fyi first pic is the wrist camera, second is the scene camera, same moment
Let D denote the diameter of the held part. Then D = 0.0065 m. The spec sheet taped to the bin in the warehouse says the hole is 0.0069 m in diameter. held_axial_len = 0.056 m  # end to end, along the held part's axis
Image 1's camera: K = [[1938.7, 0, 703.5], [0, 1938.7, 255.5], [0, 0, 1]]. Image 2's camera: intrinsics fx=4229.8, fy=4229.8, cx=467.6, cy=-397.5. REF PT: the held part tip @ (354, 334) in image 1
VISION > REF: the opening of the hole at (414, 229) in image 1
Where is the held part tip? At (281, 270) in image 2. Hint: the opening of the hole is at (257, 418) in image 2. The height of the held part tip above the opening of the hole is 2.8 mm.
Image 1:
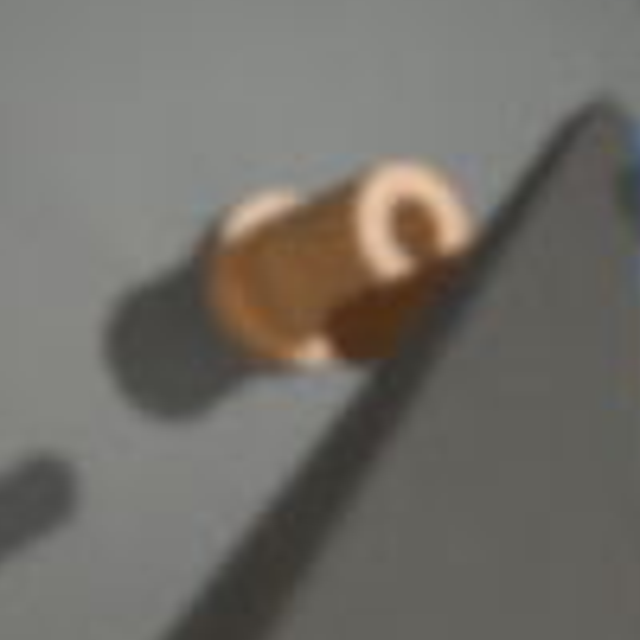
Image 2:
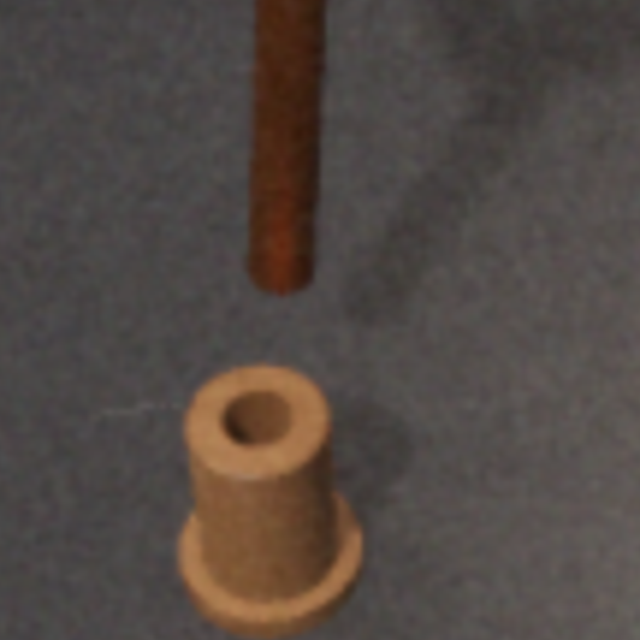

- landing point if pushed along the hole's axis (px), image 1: (334, 341)
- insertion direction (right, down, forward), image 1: [-0.74, 0.25, 0.63]
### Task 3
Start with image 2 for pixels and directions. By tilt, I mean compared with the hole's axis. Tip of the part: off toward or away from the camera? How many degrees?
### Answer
Toward, 2°
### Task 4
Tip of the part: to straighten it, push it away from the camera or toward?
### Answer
Away
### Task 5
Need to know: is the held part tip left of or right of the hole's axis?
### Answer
right
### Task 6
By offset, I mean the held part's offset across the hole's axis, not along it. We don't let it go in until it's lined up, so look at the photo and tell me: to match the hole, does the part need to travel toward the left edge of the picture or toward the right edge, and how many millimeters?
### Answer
Toward the left edge, 3.6 mm
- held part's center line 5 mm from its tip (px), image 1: (385, 320)
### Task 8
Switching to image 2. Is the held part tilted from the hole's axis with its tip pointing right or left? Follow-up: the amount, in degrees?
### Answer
left, 5°
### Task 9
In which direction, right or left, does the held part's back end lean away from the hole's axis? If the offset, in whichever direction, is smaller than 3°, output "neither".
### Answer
right
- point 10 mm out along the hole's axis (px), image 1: (485, 200)
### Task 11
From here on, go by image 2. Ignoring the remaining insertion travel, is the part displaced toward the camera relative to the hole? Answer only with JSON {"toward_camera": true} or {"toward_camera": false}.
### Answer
{"toward_camera": false}
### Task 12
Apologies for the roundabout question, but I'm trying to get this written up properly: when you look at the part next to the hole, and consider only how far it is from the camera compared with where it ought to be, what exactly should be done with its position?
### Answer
Move it closer to the camera
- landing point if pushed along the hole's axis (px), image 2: (283, 289)
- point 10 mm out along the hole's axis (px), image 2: (249, 348)
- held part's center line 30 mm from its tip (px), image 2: (290, 37)
